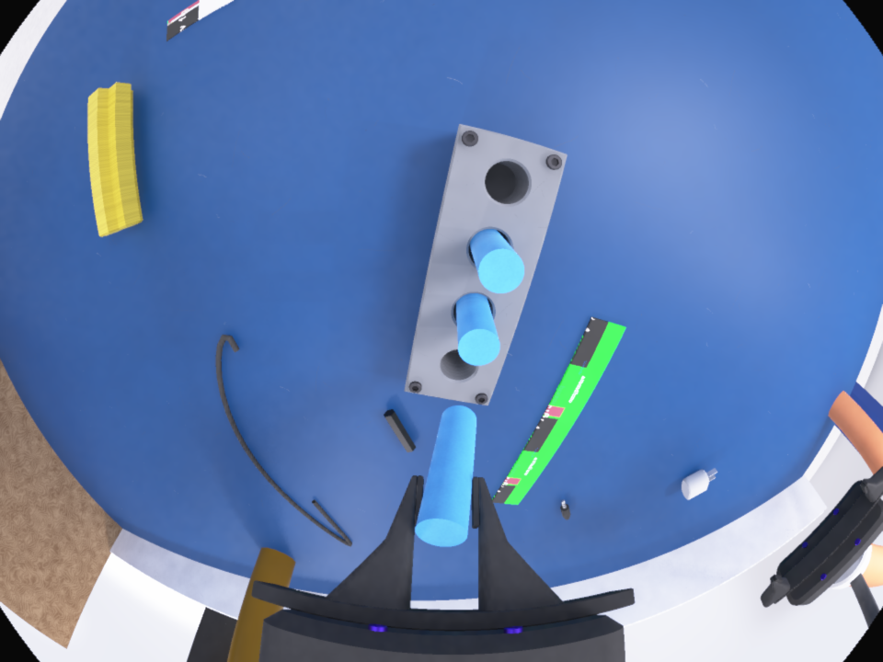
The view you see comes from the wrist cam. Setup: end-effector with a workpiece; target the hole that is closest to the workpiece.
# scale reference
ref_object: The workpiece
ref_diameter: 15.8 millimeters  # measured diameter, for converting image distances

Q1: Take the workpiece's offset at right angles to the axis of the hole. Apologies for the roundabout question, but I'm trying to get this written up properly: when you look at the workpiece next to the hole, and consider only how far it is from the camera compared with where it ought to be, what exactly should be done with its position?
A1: Move it closer to the camera
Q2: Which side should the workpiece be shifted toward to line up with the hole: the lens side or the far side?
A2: the lens side
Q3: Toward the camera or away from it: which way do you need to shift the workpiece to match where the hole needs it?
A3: Toward
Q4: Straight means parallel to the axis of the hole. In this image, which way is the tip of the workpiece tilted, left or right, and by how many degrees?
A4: Right, 6 degrees
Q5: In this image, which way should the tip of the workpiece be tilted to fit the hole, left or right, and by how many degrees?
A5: Left, 6 degrees
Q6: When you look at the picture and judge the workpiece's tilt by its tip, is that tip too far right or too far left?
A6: The tip is too far right.
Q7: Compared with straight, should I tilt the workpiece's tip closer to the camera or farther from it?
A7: Closer to the camera.
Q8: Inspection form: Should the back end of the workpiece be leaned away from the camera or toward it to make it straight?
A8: The back end should be leaned 7° away from the camera.
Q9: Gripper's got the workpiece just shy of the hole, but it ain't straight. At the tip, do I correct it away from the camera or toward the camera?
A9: Toward
